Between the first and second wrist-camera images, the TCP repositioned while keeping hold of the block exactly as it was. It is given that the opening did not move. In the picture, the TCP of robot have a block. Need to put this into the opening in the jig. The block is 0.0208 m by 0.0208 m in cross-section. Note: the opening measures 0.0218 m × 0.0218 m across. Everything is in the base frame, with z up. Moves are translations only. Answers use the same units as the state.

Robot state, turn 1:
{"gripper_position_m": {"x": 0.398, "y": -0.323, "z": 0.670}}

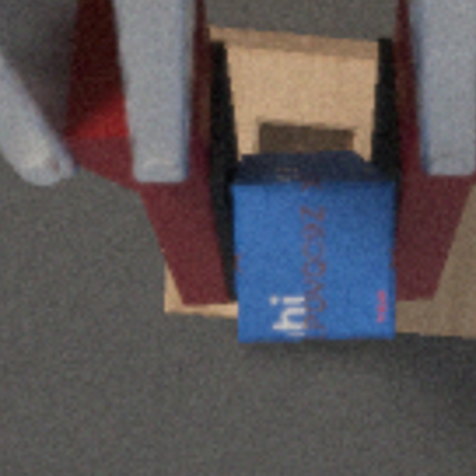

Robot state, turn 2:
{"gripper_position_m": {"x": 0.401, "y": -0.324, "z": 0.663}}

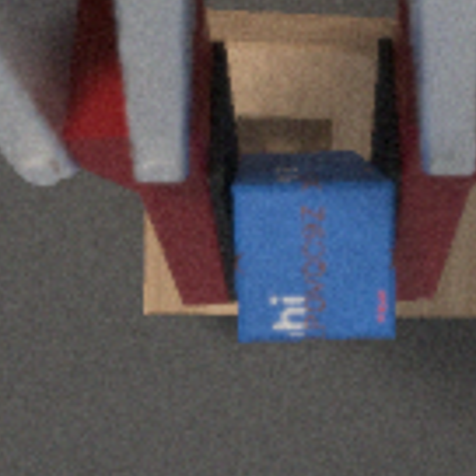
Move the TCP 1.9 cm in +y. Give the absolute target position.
{"x": 0.401, "y": -0.305, "z": 0.663}

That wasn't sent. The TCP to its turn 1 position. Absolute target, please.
{"x": 0.398, "y": -0.323, "z": 0.670}
